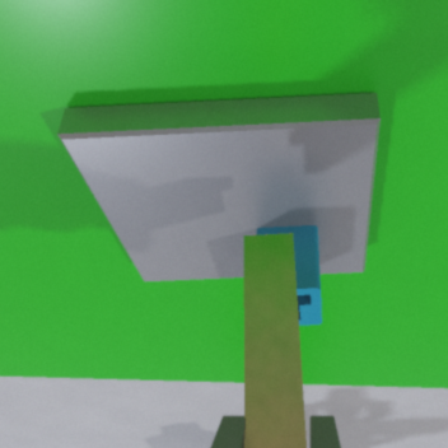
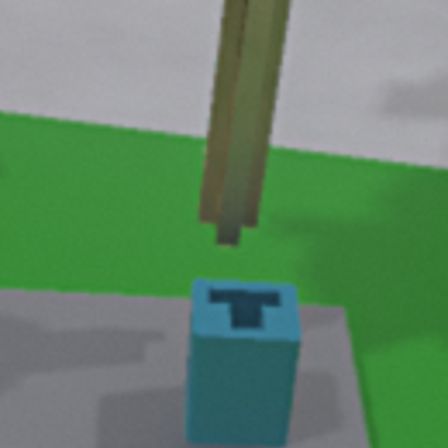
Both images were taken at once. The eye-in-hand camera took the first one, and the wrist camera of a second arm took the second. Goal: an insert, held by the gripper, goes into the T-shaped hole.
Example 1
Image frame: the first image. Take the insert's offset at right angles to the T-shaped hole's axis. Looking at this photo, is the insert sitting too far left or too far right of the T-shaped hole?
It's sitting too far left.
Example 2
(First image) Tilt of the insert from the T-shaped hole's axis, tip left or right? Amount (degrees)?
left, 2°
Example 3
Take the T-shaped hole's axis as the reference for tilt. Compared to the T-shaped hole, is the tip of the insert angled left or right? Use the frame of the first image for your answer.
Left.
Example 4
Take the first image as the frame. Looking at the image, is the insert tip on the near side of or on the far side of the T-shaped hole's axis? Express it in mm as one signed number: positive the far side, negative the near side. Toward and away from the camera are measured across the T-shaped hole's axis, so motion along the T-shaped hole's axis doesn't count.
-29
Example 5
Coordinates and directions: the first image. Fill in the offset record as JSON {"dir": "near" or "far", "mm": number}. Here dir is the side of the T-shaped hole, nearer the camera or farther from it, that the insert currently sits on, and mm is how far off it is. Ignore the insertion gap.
{"dir": "near", "mm": 29}
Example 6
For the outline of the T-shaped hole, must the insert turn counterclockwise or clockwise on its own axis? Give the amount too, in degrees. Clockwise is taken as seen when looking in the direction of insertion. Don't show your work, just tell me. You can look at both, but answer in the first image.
counterclockwise, 2°
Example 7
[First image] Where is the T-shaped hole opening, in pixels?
(289, 308)
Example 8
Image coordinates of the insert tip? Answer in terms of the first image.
(270, 249)
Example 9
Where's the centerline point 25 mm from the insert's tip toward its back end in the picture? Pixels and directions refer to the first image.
(273, 326)
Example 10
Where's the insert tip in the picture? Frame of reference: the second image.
(226, 233)
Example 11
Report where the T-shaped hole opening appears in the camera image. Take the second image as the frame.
(246, 309)
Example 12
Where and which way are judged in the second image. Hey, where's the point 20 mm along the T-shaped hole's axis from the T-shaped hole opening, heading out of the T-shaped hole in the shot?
(255, 217)
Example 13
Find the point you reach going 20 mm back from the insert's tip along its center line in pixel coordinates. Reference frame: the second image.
(238, 146)
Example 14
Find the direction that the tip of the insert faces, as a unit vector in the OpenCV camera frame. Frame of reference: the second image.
[-0.11, 0.77, 0.63]
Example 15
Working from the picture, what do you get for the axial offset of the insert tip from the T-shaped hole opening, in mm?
0 mm
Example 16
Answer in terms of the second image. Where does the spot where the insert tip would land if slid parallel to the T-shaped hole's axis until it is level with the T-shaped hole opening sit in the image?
(226, 235)
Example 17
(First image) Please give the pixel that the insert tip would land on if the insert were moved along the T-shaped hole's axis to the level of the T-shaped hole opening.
(270, 247)
